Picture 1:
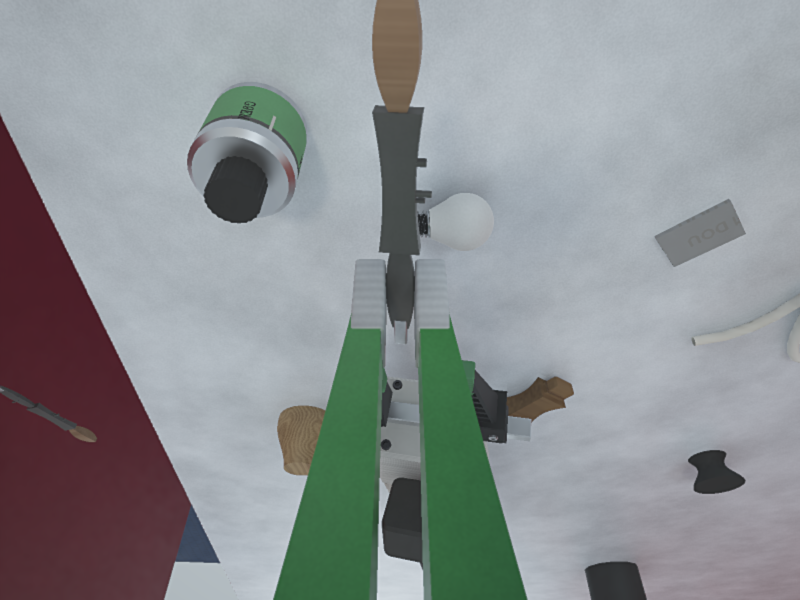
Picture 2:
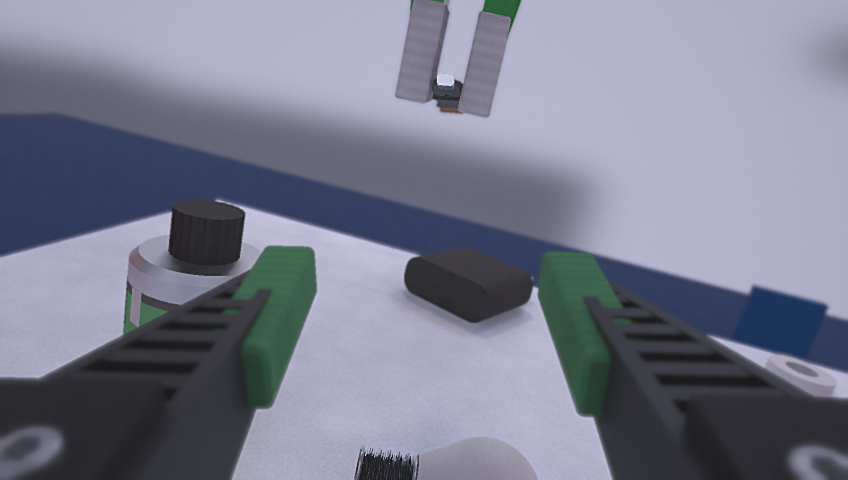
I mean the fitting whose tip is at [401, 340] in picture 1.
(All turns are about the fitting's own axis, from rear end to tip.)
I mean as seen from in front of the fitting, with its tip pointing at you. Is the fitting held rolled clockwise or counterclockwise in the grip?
counterclockwise
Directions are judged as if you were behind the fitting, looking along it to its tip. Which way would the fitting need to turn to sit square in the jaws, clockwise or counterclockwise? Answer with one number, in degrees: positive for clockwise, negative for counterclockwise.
-8
